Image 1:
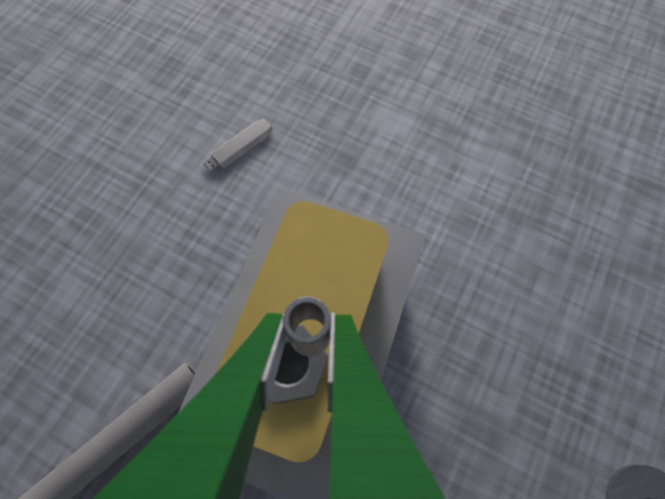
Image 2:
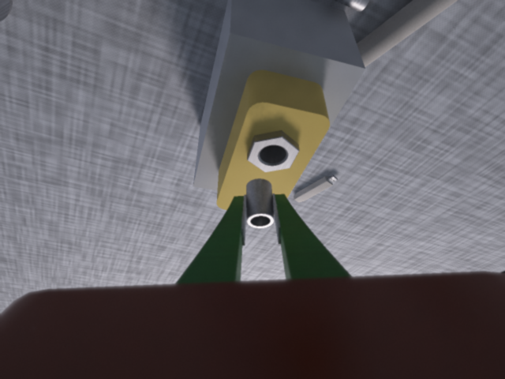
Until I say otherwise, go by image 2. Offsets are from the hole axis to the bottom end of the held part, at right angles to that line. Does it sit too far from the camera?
Yes.
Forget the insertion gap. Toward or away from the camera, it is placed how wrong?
Too far away from the camera
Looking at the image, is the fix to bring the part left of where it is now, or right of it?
The fix is to bring it right.
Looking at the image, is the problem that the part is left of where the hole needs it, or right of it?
It's left of it.
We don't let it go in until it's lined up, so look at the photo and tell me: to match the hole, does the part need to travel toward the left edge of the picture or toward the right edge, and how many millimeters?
Toward the right edge, 8.0 mm
